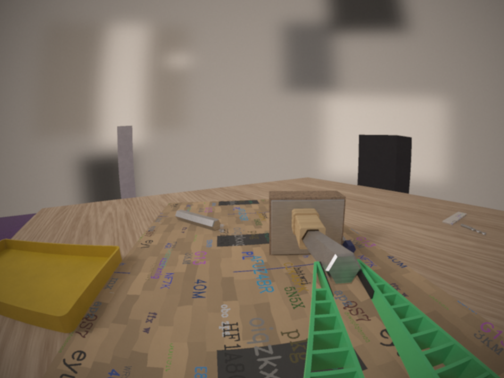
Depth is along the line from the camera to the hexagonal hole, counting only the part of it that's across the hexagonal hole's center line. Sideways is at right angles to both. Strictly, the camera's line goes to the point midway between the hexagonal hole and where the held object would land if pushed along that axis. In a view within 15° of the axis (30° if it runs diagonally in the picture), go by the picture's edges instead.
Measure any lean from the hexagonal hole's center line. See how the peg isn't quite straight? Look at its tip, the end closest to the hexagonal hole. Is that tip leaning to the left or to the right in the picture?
Left

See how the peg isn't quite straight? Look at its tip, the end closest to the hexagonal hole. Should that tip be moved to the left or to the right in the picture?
Right

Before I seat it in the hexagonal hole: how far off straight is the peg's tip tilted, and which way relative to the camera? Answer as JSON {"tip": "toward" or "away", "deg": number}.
{"tip": "away", "deg": 12}

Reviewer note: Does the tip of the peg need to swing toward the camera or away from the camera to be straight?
The tip needs to swing 12° toward the camera.
